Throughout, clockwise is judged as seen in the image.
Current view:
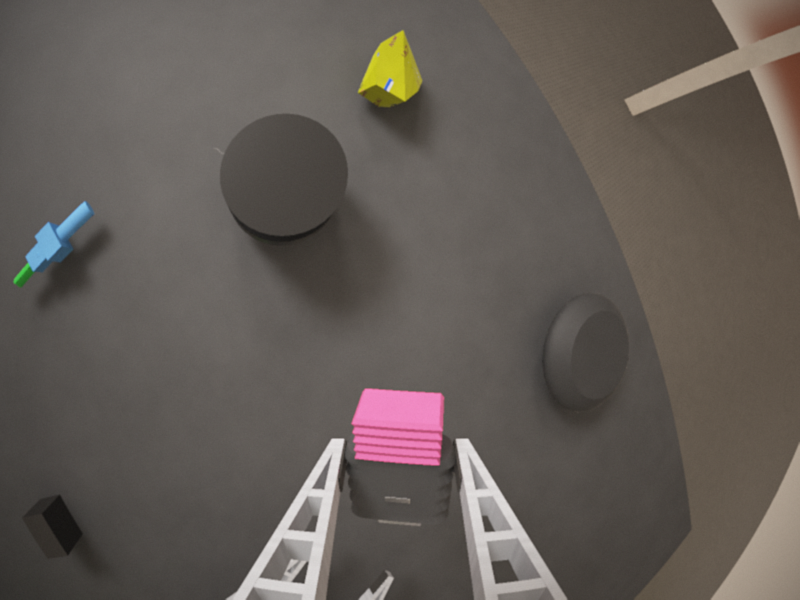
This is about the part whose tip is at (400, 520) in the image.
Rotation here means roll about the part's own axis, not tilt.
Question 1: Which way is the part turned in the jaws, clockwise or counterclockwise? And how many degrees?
clockwise, 7°
